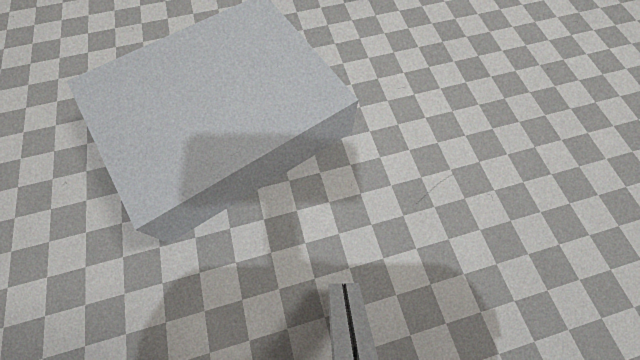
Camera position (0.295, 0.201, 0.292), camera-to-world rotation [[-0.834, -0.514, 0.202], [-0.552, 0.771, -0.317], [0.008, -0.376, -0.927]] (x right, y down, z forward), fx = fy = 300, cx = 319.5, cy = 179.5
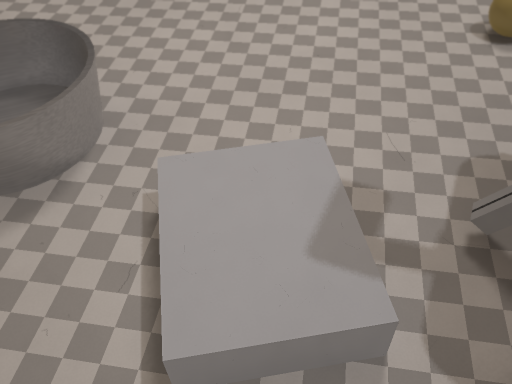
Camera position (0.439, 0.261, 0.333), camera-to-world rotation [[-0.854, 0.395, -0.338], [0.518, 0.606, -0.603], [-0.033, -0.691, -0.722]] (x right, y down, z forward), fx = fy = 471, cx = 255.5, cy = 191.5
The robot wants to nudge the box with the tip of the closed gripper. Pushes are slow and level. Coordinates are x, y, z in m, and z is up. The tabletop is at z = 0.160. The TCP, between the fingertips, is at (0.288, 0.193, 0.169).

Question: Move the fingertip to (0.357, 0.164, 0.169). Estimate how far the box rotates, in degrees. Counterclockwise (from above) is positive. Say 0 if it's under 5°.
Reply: 0
